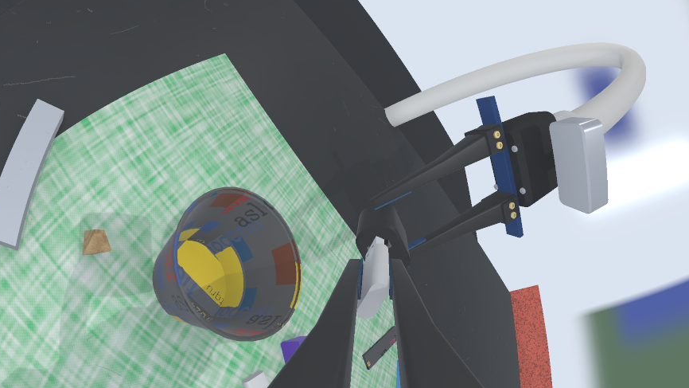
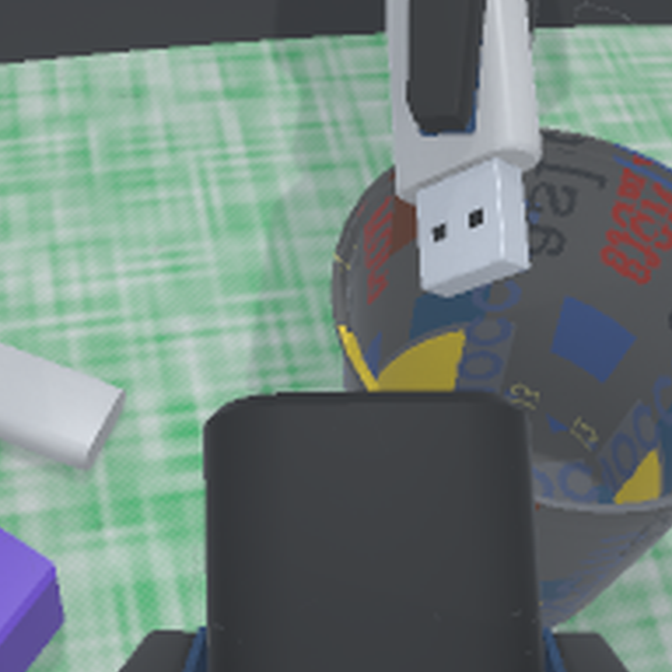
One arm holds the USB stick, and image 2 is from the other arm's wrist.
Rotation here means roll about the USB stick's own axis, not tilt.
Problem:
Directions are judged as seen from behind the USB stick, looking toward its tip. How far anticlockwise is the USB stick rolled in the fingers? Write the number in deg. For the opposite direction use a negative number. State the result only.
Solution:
-26
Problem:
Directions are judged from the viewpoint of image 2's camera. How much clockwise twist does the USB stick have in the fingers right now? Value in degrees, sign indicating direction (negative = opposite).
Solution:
-26
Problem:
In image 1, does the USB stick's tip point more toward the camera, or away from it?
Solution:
away
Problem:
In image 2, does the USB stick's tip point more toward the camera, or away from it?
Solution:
toward
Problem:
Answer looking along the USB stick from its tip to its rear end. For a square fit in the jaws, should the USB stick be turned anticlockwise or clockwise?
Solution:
clockwise
